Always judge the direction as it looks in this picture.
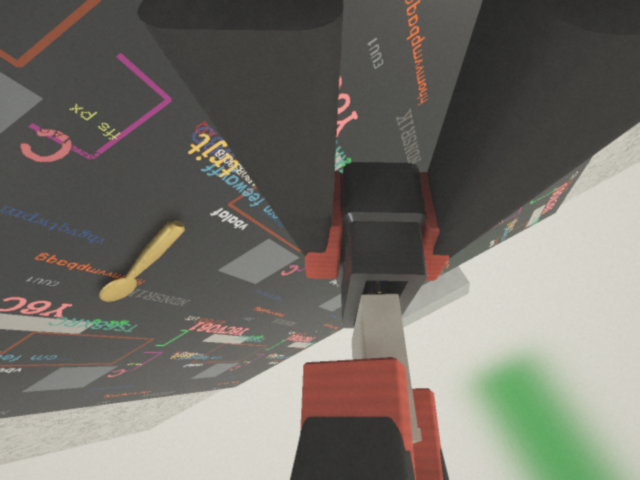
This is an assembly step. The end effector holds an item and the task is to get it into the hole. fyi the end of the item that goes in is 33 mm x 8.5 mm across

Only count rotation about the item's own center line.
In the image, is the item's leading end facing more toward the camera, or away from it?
Away
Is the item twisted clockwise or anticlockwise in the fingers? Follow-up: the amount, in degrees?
Clockwise, 23 degrees
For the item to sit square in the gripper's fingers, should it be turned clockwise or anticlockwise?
Anticlockwise
